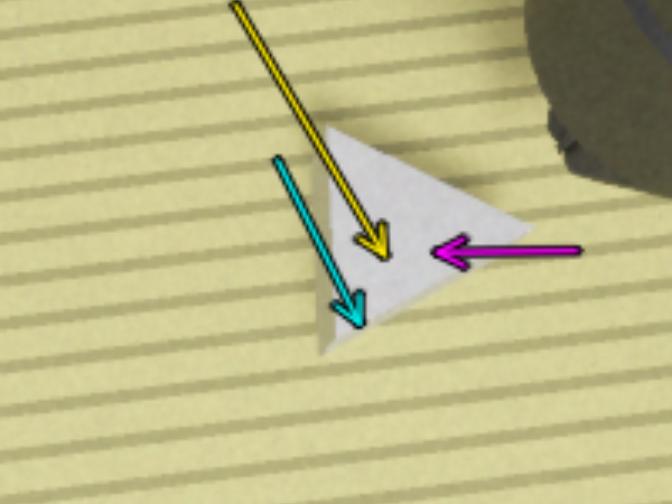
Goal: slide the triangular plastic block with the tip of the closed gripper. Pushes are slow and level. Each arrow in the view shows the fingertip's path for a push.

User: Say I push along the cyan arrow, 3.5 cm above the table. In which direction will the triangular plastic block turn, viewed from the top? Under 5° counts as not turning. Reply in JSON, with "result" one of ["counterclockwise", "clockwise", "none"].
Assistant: {"result": "counterclockwise"}
